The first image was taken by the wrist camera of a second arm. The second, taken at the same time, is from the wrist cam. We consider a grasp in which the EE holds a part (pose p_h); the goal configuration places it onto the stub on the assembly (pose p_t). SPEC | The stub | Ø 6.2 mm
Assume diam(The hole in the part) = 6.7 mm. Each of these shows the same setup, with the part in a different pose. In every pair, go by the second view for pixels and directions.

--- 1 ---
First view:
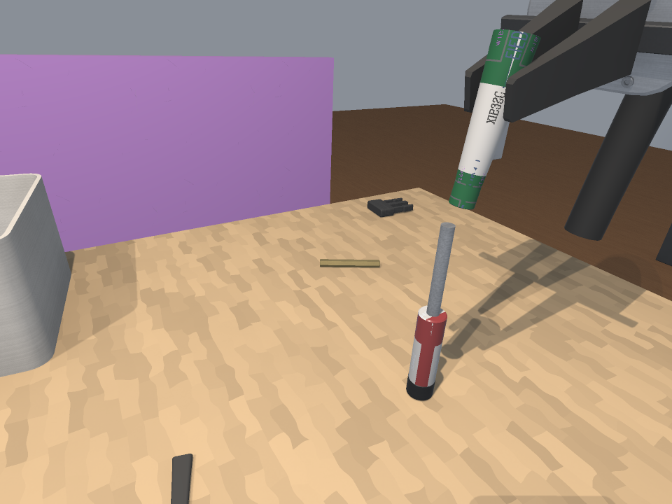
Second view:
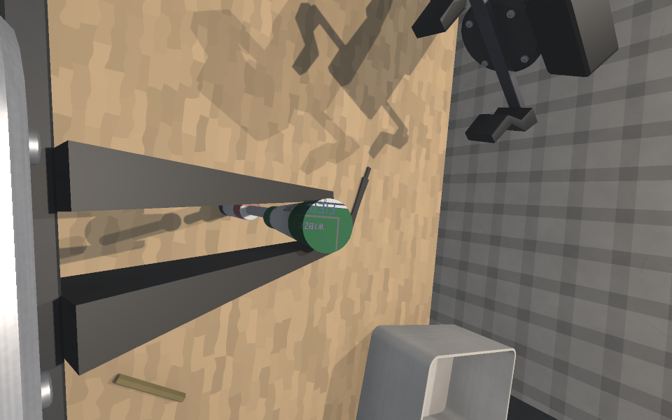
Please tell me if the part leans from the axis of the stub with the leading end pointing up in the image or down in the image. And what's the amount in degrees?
0°
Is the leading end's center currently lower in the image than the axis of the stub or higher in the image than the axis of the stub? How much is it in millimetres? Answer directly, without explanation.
Lower, 2 mm
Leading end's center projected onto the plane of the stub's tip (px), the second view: (268, 216)
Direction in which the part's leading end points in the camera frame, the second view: [-0.43, 0.00, 0.90]

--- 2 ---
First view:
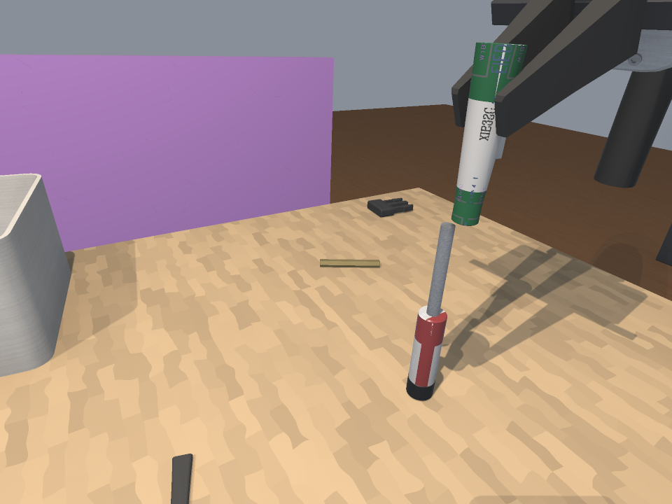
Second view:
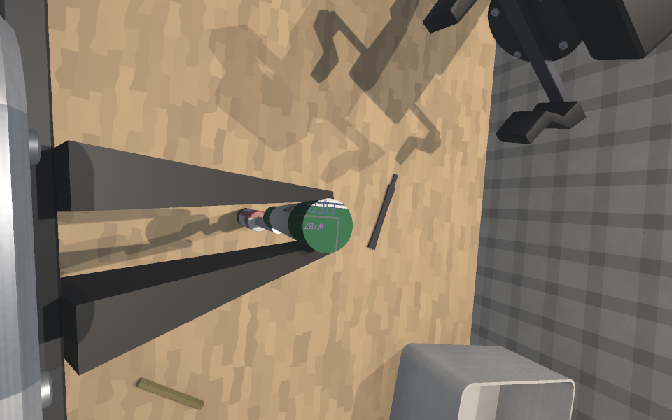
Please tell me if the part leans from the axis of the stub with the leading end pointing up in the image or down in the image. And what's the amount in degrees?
Down, 1°
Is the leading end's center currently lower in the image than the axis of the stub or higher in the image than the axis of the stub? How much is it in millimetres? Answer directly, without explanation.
Higher, 5 mm
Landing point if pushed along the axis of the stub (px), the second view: (272, 216)
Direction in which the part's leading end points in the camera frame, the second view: [-0.43, 0.00, 0.90]

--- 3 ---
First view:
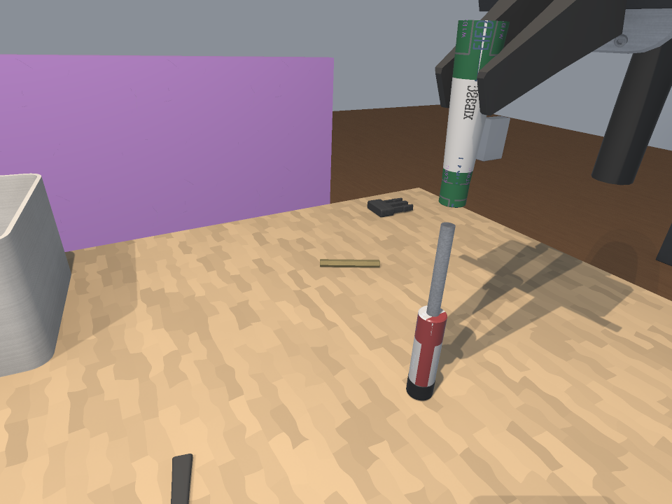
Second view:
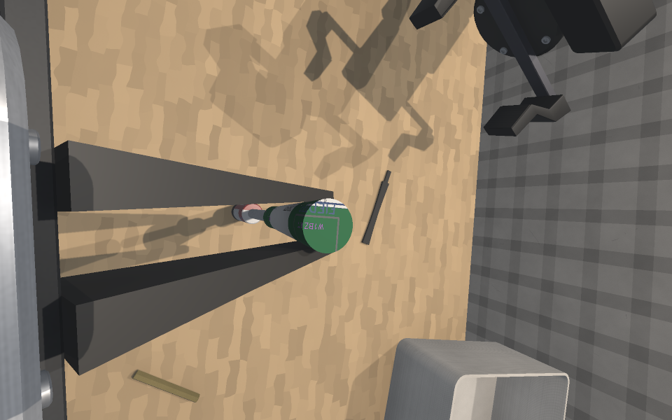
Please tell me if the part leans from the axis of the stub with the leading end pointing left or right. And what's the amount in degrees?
0°
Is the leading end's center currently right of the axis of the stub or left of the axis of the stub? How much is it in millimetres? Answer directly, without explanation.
0 mm
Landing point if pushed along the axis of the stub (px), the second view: (269, 216)
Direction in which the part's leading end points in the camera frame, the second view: [-0.43, 0.00, 0.90]

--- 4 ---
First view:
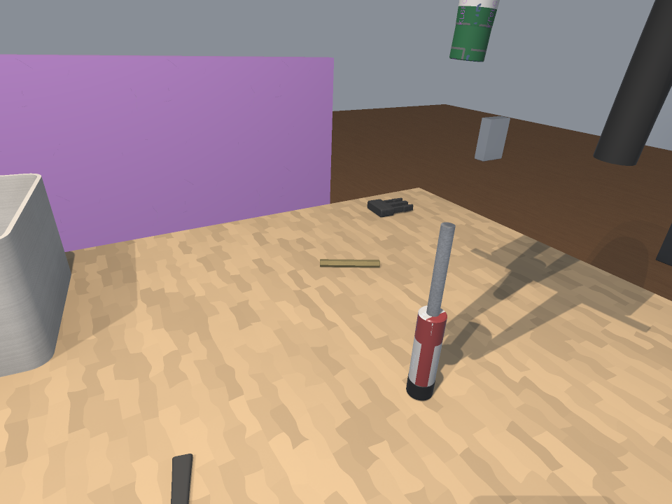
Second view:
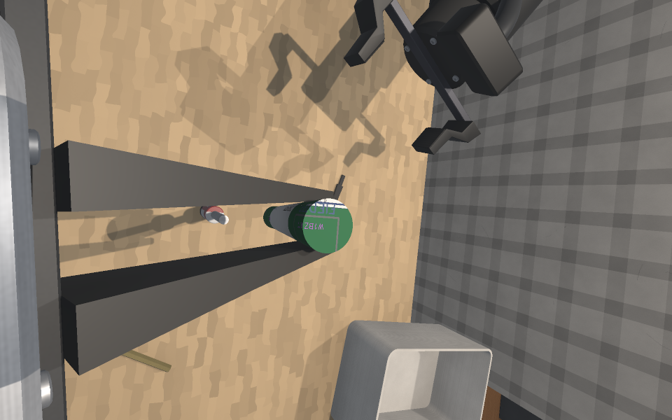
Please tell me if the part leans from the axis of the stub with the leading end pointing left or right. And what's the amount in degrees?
Right, 2°
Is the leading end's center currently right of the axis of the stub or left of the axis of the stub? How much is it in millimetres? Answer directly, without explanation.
Right, 15 mm
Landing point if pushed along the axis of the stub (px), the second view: (246, 209)
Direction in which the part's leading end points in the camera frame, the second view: [-0.43, 0.00, 0.90]

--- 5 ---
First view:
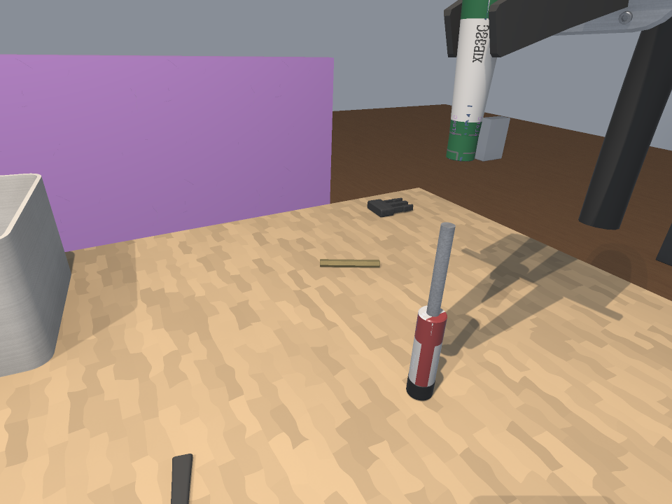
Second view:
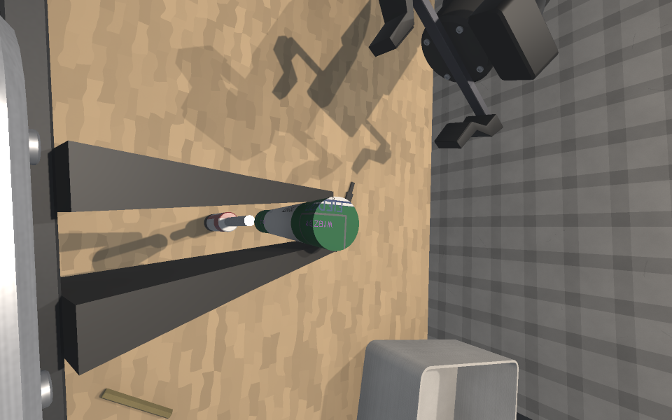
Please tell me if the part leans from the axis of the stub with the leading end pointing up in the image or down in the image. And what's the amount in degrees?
Up, 1°
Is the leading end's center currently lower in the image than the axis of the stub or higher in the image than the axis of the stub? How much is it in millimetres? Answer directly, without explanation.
Lower, 1 mm
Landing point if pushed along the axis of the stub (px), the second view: (247, 222)
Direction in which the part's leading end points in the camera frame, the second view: [-0.52, 0.04, 0.85]
